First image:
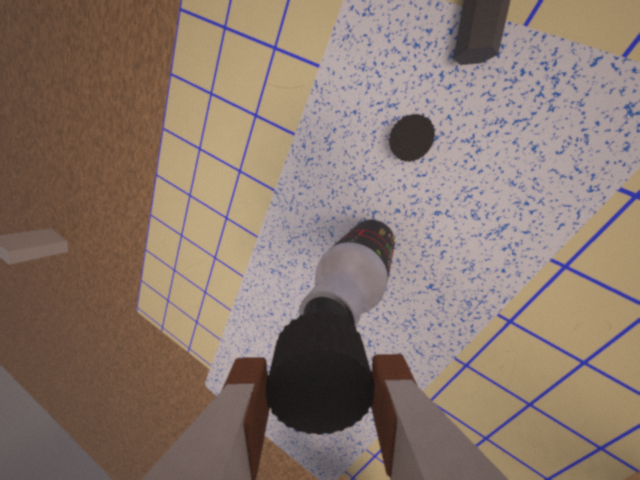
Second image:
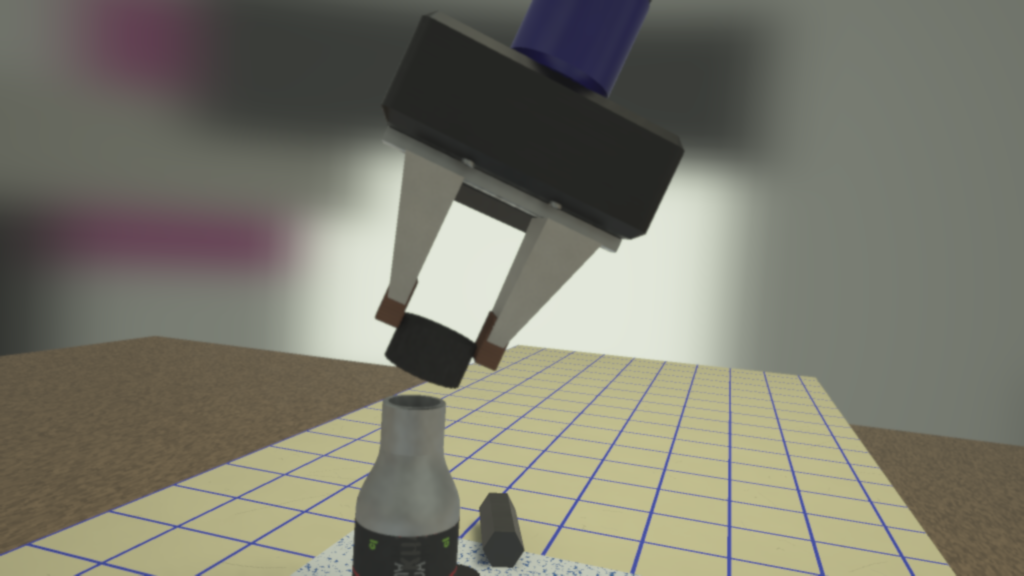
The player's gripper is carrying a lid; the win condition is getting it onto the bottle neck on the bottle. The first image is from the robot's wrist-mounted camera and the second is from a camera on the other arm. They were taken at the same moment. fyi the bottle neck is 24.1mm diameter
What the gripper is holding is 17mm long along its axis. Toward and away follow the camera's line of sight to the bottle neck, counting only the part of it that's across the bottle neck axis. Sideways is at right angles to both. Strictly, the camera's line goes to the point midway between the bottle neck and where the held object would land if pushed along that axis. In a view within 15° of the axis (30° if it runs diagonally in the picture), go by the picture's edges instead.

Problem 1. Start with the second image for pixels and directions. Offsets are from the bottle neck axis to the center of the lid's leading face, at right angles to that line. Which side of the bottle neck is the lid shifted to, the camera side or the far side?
The camera side, 3 mm.
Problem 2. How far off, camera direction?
3 mm too close to the camera.
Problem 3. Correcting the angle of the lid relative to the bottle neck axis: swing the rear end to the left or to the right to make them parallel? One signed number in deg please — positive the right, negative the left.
-21
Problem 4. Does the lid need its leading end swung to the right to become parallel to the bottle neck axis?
Yes
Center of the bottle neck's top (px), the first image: x=326, y=319
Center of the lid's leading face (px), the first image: x=319, y=349
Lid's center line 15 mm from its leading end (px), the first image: x=320, y=388
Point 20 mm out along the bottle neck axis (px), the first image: x=305, y=354
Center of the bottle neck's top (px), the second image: x=414, y=401
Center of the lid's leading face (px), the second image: x=421, y=370
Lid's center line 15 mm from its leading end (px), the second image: x=438, y=334
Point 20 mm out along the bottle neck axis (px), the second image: x=417, y=348
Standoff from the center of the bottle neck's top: 13 mm
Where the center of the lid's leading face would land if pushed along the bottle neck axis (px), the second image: x=419, y=403
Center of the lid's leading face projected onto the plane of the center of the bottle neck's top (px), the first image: x=330, y=328
